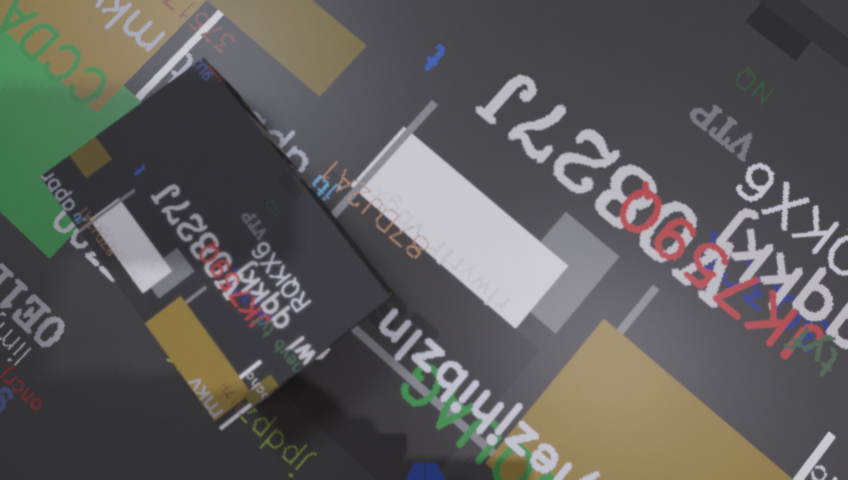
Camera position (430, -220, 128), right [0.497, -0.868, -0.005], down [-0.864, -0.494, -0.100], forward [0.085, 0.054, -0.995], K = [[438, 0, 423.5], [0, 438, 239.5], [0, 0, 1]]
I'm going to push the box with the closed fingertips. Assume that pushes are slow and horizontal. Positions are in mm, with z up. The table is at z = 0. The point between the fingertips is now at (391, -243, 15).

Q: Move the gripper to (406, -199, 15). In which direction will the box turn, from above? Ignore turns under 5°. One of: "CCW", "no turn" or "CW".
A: no turn
